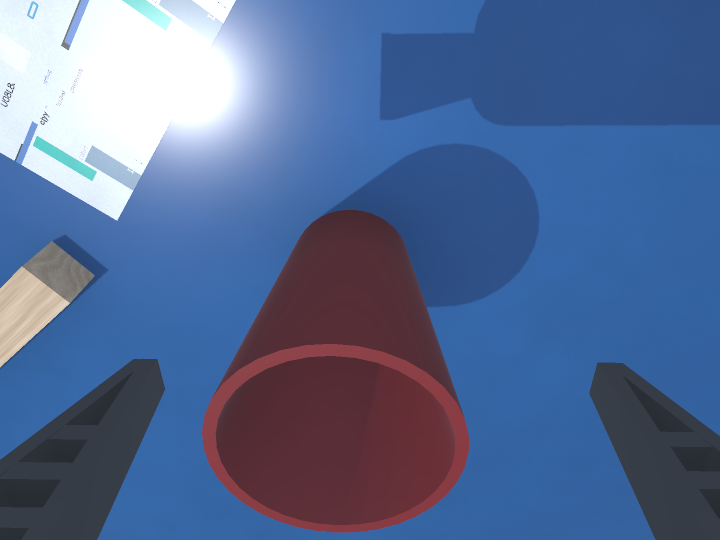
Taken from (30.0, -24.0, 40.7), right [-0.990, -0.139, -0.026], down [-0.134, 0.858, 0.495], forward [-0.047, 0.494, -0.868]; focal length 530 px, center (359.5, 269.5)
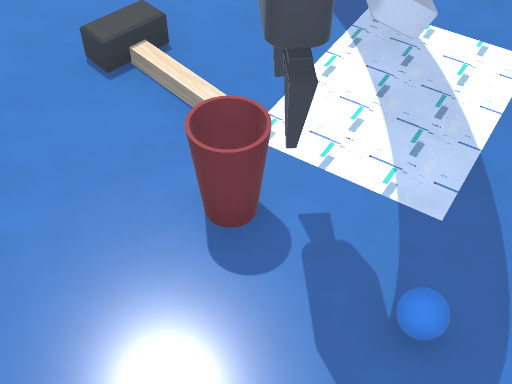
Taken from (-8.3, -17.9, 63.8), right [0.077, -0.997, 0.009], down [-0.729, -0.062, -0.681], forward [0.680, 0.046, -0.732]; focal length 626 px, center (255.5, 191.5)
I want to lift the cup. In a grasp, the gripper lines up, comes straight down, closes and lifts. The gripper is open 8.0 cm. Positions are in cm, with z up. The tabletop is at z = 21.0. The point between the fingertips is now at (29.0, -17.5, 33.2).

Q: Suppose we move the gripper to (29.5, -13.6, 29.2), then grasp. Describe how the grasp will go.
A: It's held firmly, and lifts cleanly.

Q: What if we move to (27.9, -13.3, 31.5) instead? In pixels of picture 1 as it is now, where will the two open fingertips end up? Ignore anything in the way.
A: (232, 462) and (550, 466)

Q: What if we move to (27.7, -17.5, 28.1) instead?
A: (273, 255) and (570, 255)

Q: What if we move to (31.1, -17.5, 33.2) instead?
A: (47, 360) and (481, 363)
